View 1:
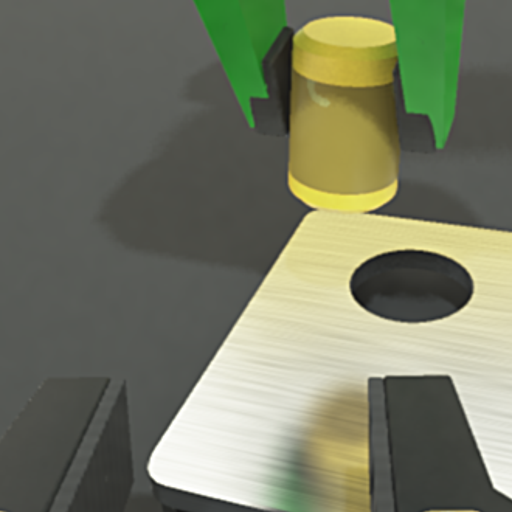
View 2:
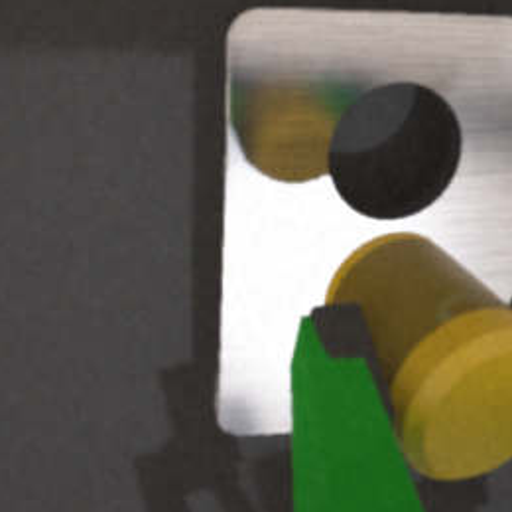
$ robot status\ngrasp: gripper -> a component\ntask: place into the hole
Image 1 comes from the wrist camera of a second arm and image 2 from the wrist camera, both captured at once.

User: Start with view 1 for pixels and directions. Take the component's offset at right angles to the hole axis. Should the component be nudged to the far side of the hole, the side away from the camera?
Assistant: Yes

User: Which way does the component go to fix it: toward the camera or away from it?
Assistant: Away from the camera, 9.2 mm.

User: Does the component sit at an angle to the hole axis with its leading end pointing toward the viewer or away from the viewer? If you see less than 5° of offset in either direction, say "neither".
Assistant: neither
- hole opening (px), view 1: (411, 283)
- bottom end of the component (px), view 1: (342, 191)
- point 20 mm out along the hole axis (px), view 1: (410, 210)
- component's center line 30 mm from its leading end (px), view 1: (350, 59)
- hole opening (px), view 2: (397, 154)
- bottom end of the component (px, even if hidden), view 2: (383, 291)
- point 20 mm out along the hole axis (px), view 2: (435, 191)
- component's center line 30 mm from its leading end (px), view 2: (470, 392)
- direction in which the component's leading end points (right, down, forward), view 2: [-0.08, -0.27, 0.96]
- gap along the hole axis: 30.5 mm
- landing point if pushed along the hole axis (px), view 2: (336, 216)
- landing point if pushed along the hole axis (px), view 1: (347, 308)
